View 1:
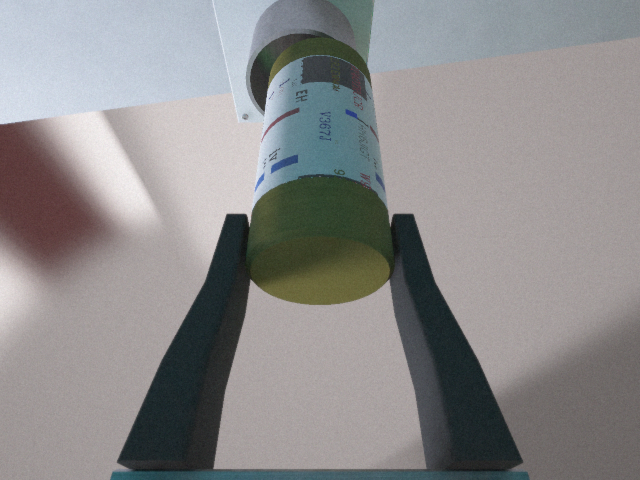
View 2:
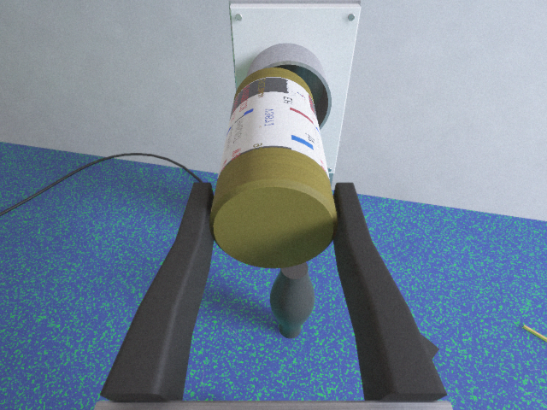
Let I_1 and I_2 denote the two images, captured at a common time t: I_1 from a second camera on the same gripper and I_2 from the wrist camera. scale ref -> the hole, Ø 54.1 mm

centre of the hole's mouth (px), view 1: (302, 86)
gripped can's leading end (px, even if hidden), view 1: (319, 86)
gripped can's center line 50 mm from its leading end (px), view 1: (319, 153)
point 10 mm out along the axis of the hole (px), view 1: (302, 98)
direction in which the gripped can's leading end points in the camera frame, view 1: [0.00, -0.82, 0.57]
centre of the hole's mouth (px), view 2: (287, 106)
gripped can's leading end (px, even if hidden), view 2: (273, 106)
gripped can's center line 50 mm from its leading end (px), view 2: (273, 148)
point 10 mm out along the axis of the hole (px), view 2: (287, 113)
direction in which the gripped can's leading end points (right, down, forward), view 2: [0.00, -0.68, 0.73]
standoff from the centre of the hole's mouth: 0.0002 m
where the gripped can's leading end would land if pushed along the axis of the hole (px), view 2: (273, 106)
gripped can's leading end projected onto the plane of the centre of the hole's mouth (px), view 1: (319, 86)
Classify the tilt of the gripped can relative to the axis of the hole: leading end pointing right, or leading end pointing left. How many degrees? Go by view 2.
0 degrees
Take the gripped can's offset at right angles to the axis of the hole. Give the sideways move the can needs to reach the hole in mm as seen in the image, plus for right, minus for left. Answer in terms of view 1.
-8.9 mm
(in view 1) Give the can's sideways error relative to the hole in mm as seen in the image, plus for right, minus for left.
+8.9 mm
